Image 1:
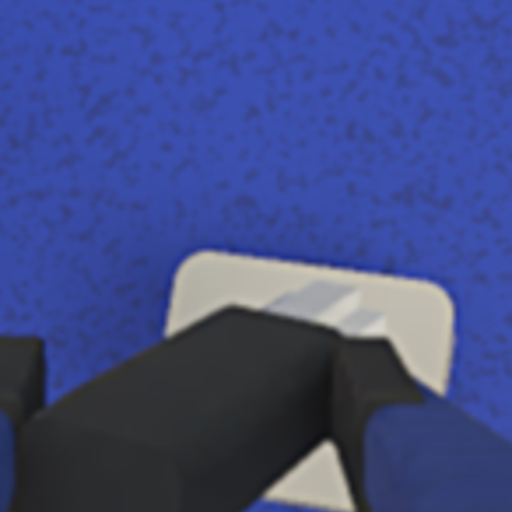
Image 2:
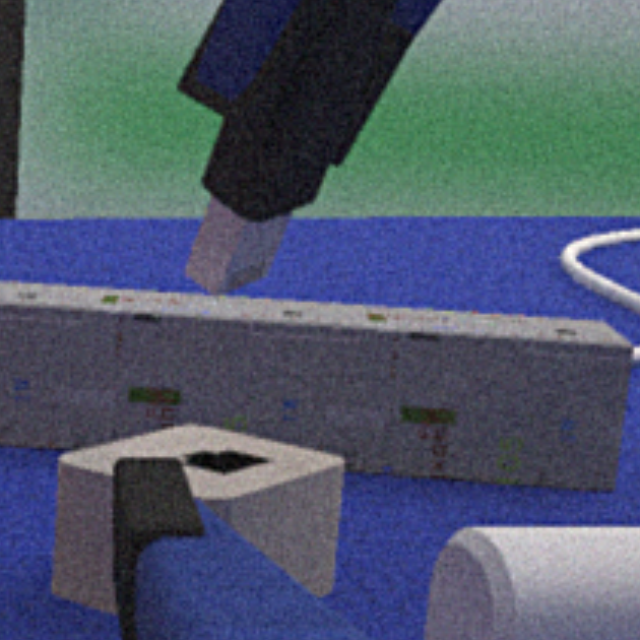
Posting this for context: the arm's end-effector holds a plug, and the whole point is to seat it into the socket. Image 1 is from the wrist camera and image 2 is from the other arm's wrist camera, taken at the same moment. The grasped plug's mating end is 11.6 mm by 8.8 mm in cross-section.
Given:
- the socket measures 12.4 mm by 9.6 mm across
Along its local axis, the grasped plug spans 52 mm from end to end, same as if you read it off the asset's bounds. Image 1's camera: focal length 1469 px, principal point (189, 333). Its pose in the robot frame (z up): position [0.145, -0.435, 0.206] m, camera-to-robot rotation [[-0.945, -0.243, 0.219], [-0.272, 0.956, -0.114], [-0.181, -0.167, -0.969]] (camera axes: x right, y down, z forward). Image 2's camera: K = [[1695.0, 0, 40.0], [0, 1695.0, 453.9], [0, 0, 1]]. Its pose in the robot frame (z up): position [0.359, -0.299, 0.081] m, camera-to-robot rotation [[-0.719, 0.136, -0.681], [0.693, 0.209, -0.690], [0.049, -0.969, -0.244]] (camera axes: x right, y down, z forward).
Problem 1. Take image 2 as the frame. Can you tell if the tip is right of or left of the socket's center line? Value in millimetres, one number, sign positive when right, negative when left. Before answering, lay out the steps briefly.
Tip at (225, 275), socket at (226, 462)
Gap along the axis ≈ 26.3 mm
Pushed straight in, it lands at (212, 448)
Its miss has a component of 15.5 px left
Scale that way ≈ 6.75 px/mm
Offset = 15.5 / 6.75 = 2.3 mm
Answer: -2.3
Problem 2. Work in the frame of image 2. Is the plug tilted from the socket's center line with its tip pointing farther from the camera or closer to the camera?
farther
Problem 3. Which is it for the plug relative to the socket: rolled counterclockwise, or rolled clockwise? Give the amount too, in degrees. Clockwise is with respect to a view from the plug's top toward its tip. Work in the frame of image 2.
clockwise, 3°
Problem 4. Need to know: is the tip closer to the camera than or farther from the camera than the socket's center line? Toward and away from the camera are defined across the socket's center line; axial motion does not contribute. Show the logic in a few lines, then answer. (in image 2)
Tip at (225, 275), socket at (226, 462)
Gap along the axis ≈ 26.3 mm
Pushed straight in, it lands at (212, 448)
Its miss has a component of 12.4 px farther from the camera
Scale that way ≈ 1.6 px/mm
Offset = 12.4 / 1.6 = 7.8 mm
Answer: farther
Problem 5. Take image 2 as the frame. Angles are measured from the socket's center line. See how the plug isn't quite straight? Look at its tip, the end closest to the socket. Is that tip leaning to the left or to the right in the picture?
Left
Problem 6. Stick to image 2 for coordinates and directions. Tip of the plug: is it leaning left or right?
Left.
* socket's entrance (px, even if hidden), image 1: (303, 407)
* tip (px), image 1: (334, 330)
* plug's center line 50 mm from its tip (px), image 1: (105, 488)
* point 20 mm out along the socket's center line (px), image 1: (285, 386)
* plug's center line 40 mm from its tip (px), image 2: (318, 37)
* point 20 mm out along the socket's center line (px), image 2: (237, 327)
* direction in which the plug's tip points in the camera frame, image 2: [-0.23, 0.72, 0.66]
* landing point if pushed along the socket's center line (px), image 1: (352, 365)
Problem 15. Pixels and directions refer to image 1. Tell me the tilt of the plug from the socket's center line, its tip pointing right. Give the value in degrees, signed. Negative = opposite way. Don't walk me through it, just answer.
18
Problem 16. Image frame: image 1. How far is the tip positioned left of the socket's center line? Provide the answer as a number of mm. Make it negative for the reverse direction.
-6.2
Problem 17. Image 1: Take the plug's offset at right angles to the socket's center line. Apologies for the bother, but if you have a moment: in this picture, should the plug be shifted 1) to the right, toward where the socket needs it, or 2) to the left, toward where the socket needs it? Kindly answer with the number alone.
2
